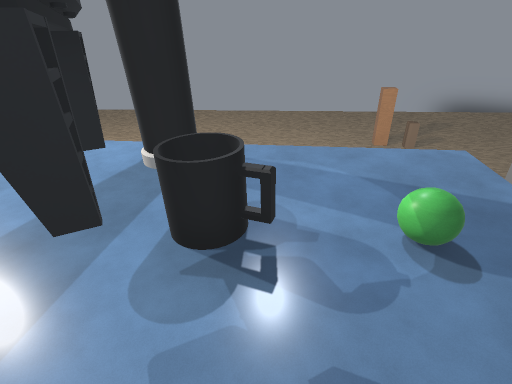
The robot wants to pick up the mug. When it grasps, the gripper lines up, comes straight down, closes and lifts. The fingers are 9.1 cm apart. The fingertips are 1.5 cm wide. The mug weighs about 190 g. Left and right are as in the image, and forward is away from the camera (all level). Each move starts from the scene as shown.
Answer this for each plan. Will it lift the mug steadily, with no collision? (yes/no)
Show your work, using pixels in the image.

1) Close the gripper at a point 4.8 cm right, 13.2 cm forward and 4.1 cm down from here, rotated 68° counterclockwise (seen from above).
Open fingertips: (174, 157) and (267, 153)
Their height above the table: 5.9 cm
Way in: clear.
The fingers overlap it by 2.2 cm from their tips.
They only catch its edge, so the first finger pushes it aside.
Answer: no

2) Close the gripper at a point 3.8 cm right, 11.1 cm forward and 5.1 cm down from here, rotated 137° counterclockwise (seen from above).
Open fingertips: (183, 197) and (228, 156)
Their height above the table: 4.8 cm
Way in: a finger hits the mug at (168, 159).
Answer: no

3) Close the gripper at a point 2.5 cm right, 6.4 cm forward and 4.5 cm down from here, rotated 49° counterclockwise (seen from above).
Open fingertips: (132, 187) and (237, 200)
Their height above the table: 5.4 cm
Way in: clear.
The fingers overlap it by 2.7 cm from their tips.
They meet a corner or a slope.
That's too steep for friction to hold.
Answer: no

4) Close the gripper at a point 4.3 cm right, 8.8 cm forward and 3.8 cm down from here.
Open fingertips: (196, 153) and (228, 194)
Their height above the table: 6.2 cm
Way in: a finger hits the mug at (200, 134).
Answer: no

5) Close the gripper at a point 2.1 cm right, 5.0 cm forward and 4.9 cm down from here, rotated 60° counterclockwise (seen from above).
Open fingertips: (114, 205) and (235, 208)
Their height above the table: 5.1 cm
Way in: clear.
Between the pads: nothing. They close 0.5 cm to the side of it.
Answer: no
